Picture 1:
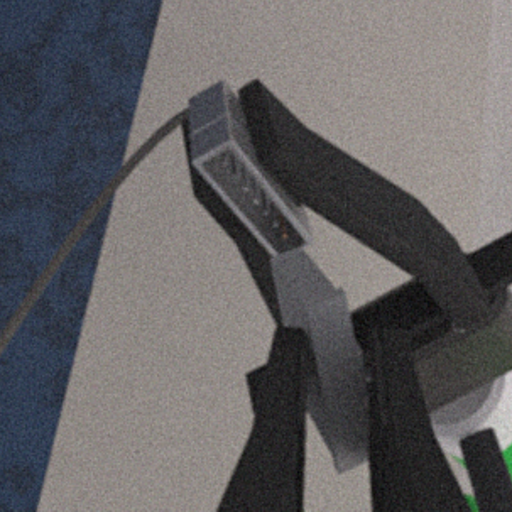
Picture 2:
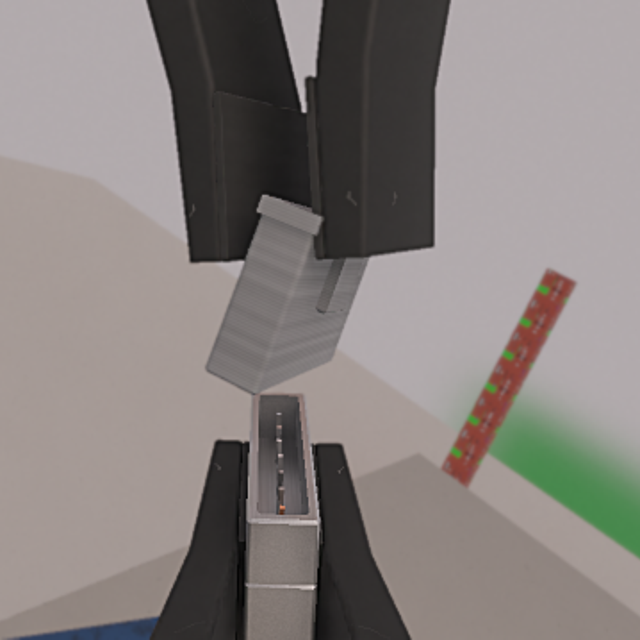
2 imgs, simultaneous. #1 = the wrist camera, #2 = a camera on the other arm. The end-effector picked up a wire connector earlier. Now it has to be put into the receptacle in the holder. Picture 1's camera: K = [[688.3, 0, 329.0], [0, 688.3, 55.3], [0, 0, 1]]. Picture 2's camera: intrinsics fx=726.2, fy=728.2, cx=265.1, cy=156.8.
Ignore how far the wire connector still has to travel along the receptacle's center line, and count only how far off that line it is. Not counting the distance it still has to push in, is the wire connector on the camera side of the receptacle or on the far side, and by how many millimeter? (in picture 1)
On the far side, 14 mm.
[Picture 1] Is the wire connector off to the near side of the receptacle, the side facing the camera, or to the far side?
far
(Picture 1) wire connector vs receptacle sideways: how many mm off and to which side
4 mm, right
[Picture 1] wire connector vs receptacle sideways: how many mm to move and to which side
4 mm, left
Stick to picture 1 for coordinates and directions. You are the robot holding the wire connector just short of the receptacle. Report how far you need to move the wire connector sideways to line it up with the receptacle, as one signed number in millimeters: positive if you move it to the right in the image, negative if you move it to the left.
-4 mm
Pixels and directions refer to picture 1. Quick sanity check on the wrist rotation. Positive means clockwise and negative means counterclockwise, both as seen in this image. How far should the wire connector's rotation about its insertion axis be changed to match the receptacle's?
-23°
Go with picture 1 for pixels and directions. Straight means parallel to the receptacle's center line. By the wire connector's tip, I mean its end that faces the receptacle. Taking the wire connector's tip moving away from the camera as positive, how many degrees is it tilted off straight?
16°
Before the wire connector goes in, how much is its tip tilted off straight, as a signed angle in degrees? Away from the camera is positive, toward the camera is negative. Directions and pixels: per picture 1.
+16°
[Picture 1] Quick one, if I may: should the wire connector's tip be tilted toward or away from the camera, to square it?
Toward
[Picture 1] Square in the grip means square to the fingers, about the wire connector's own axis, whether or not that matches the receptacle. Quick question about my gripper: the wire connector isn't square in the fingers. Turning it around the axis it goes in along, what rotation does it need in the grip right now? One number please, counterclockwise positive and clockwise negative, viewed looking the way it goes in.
-12°
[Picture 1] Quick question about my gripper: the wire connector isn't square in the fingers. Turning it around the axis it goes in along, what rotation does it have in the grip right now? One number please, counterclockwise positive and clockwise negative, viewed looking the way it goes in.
12°
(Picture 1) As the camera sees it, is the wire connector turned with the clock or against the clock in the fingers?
against
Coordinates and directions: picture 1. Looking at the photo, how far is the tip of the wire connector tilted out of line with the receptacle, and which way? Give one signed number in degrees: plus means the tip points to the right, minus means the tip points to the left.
-14°
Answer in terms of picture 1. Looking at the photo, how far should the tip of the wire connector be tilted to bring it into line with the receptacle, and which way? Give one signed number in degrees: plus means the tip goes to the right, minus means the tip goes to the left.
14°
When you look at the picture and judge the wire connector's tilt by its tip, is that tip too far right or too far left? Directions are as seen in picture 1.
The tip is too far left.
